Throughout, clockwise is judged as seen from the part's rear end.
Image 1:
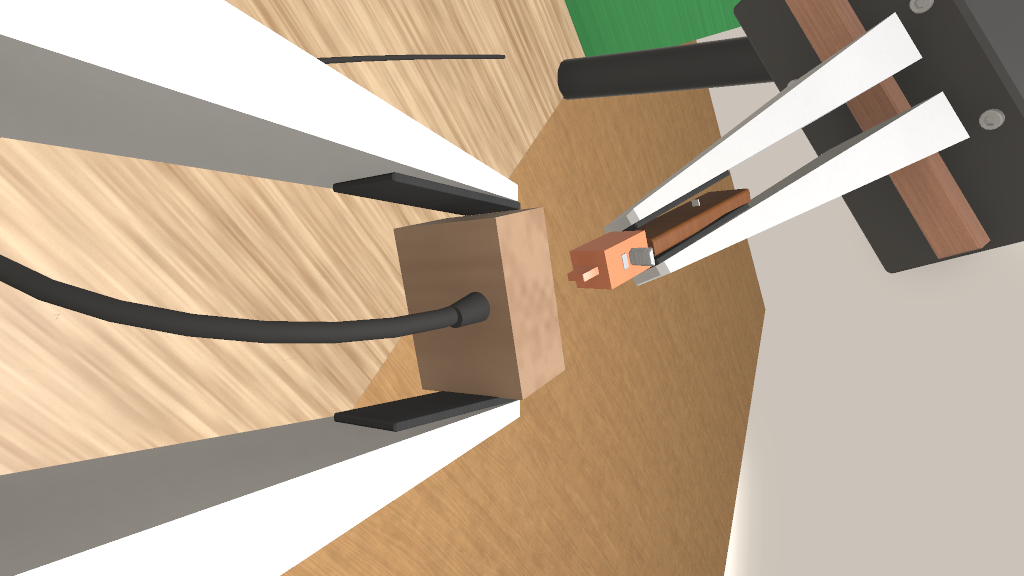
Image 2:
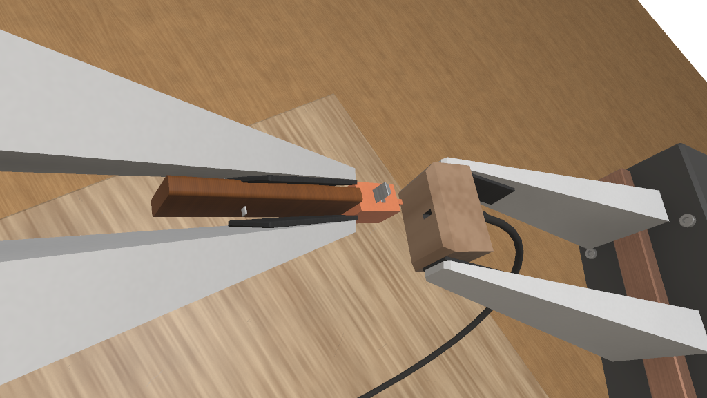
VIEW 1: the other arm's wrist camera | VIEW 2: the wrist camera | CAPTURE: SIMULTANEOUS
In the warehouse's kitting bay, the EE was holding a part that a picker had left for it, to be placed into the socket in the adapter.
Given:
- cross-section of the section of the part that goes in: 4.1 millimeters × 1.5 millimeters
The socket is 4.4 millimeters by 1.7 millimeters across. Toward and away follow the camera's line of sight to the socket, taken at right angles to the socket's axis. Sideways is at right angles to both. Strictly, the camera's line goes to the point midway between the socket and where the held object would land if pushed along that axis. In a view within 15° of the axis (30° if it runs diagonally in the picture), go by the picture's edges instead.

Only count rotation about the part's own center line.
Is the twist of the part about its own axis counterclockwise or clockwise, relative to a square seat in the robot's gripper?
Counterclockwise
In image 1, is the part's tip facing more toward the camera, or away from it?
Toward
